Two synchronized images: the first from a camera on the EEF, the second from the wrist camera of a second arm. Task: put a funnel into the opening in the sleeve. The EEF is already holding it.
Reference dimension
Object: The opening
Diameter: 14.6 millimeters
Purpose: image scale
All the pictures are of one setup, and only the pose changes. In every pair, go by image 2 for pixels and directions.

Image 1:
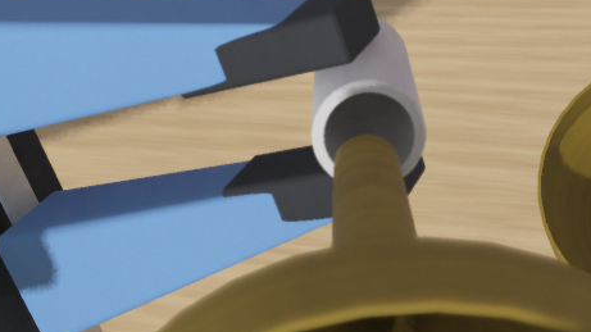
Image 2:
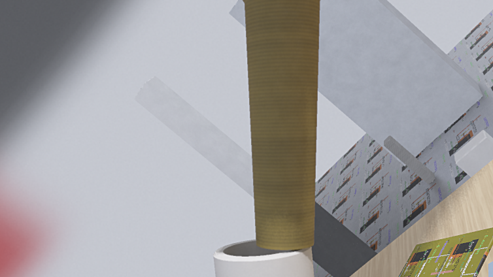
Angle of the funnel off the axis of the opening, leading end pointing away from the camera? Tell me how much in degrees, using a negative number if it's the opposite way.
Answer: 1
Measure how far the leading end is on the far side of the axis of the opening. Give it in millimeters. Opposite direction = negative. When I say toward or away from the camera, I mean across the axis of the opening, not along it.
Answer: -2

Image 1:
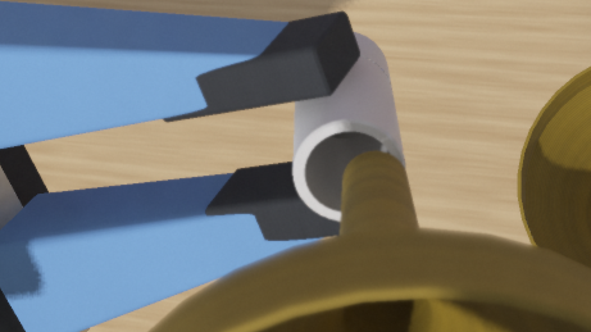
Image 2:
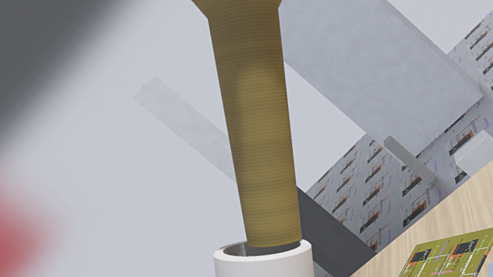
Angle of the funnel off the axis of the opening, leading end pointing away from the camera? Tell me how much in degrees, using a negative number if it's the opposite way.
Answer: 0
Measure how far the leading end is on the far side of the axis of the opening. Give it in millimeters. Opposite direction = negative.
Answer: 4

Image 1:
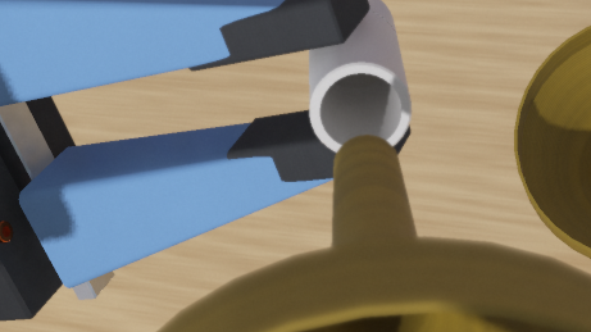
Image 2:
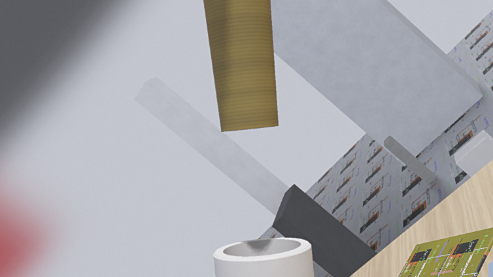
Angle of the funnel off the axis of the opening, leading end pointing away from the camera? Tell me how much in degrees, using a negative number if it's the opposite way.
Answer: 0
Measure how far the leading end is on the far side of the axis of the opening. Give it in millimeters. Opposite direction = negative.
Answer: 0
